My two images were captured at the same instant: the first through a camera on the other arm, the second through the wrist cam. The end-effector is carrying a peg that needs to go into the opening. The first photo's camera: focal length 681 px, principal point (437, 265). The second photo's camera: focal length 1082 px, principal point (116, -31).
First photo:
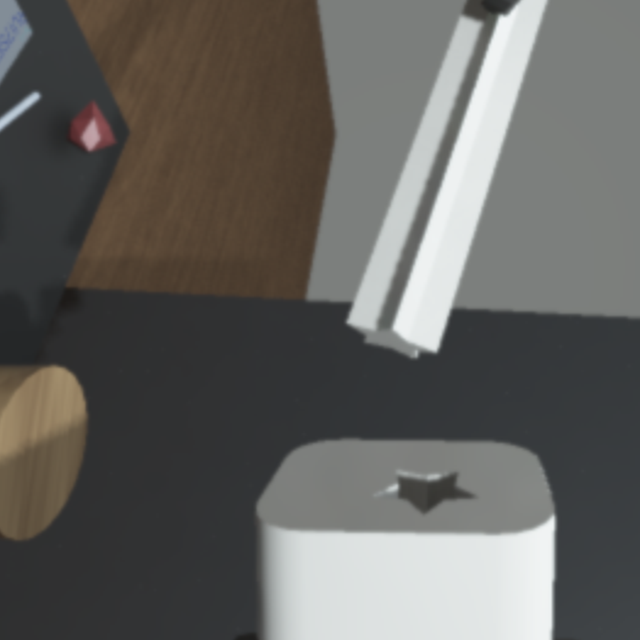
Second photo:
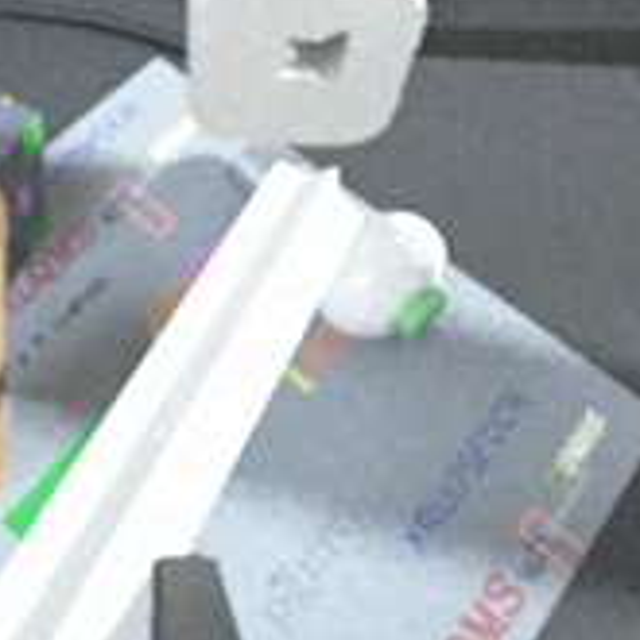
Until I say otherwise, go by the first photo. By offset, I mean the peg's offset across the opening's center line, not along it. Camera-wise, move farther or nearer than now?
Nearer
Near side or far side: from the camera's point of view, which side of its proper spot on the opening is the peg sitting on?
Far side
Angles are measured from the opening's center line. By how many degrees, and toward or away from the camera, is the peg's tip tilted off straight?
27 degrees, toward the camera.
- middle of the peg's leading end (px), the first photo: (391, 341)
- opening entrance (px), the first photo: (426, 489)
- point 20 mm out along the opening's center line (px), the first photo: (427, 336)
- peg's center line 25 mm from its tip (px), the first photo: (446, 179)
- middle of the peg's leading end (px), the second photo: (313, 198)
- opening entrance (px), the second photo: (323, 59)
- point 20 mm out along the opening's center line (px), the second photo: (338, 187)
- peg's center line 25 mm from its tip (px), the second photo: (233, 332)
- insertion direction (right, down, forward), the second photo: [0.04, -0.73, 0.68]
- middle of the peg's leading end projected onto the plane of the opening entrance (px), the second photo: (301, 79)
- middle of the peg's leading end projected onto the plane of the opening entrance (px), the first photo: (391, 481)
